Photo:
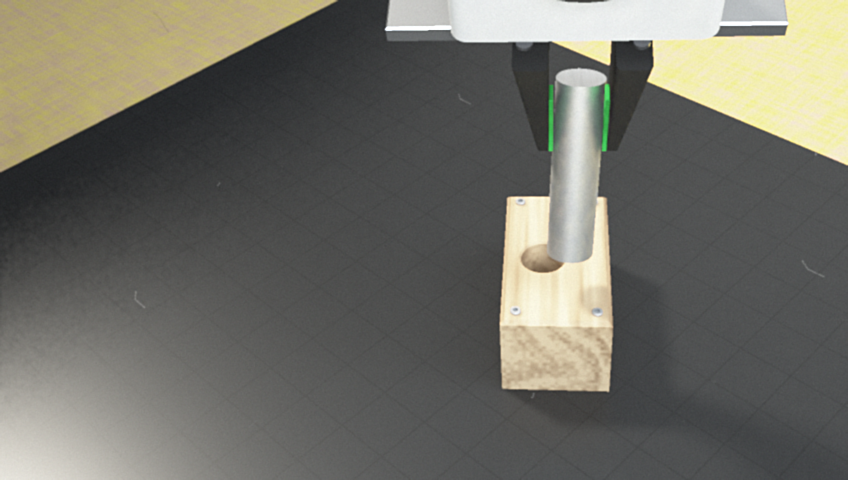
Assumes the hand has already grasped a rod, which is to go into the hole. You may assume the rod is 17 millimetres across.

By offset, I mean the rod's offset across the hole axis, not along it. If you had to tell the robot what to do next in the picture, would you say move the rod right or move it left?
I'd say move it left.

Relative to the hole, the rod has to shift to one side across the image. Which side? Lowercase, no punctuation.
left

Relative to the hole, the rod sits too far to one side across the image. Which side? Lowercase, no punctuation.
right

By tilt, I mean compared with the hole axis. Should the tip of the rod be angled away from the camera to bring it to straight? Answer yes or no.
yes

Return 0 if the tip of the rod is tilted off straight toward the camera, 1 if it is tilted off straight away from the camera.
0

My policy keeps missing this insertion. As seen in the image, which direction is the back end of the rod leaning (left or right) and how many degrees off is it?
Right, 2.3 degrees

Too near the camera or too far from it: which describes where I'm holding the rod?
Too near the camera.

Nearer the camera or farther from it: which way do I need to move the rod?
Farther from it.
